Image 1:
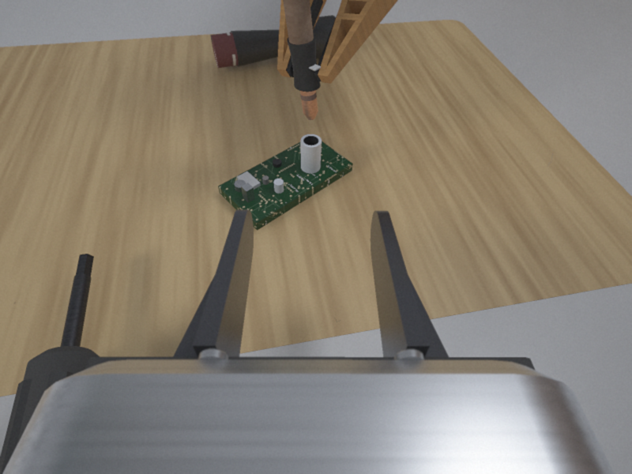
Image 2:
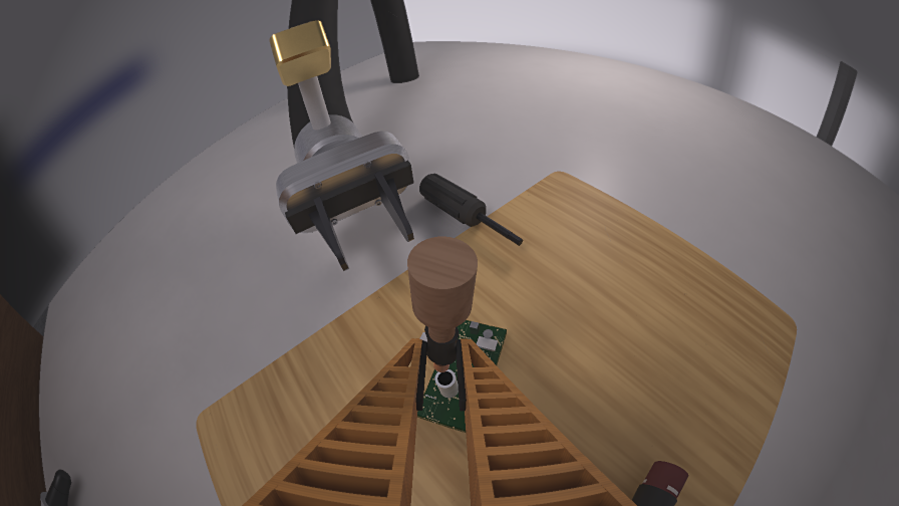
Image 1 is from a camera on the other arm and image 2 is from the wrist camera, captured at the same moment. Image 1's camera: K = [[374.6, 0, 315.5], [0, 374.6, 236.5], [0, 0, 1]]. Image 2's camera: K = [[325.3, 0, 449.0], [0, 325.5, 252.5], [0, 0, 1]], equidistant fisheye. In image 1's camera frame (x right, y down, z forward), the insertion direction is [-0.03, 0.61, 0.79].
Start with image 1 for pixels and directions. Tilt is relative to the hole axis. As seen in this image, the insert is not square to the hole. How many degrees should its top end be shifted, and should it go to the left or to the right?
8 degrees, to the right
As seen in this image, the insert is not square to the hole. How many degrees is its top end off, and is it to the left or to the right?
8 degrees, to the left
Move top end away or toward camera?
toward
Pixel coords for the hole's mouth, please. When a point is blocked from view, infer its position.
(311, 140)
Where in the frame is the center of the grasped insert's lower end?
(311, 117)
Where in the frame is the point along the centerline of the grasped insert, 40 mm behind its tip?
(299, 22)
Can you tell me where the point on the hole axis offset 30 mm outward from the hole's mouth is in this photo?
(312, 82)
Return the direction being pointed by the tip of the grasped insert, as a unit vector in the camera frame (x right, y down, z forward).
[0.11, 0.65, 0.75]
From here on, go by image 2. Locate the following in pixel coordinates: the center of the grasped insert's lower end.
(441, 368)
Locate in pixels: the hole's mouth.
(445, 378)
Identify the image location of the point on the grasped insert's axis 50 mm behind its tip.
(442, 307)
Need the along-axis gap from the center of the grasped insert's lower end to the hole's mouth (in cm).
1.27 cm
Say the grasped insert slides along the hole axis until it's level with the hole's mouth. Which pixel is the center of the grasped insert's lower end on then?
(445, 378)
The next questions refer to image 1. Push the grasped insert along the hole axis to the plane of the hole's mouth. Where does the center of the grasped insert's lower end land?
(311, 140)
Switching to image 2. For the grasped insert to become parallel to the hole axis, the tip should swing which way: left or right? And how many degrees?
Right, 8 degrees
